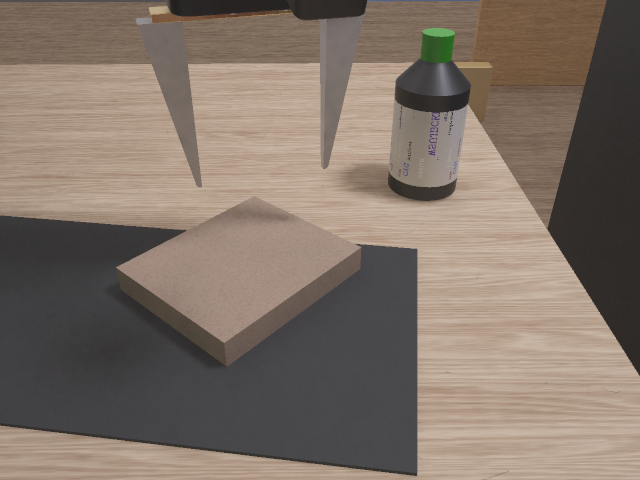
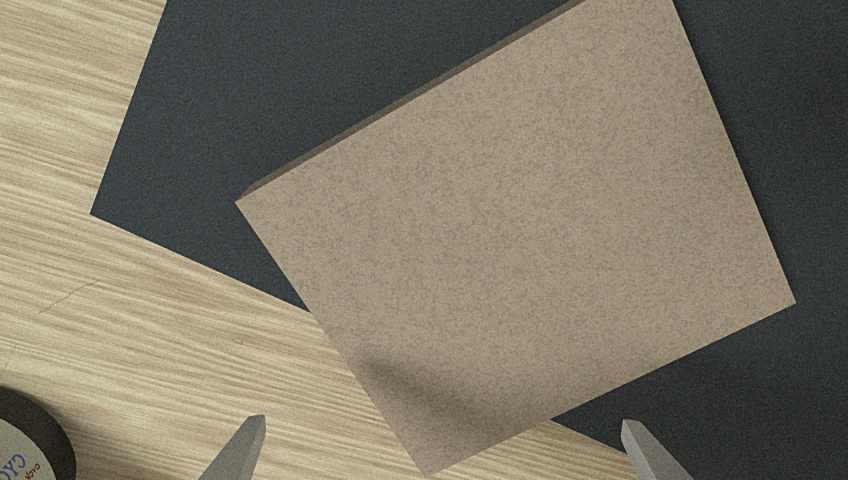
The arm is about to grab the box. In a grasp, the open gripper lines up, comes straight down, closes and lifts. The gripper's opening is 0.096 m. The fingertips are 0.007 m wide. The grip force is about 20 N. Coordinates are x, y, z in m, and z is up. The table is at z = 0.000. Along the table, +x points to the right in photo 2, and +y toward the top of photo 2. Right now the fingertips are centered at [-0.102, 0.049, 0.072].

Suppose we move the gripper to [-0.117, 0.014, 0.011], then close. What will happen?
A finger hits the box on the way in.
